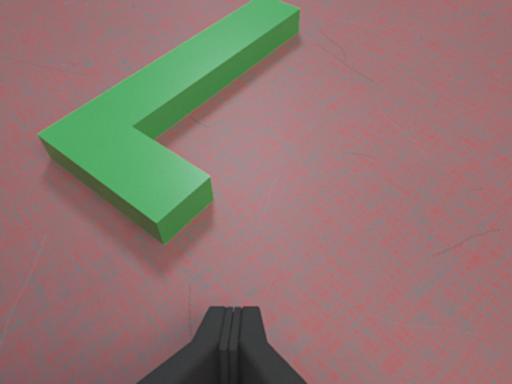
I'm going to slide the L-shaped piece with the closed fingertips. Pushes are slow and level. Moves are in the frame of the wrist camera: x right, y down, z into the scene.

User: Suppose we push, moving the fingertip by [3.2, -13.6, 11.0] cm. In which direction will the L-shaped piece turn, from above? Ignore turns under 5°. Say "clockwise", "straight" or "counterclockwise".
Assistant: straight

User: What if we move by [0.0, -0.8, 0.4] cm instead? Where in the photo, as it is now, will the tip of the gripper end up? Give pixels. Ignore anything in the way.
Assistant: [235, 299]

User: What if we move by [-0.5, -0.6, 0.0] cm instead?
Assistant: [214, 313]
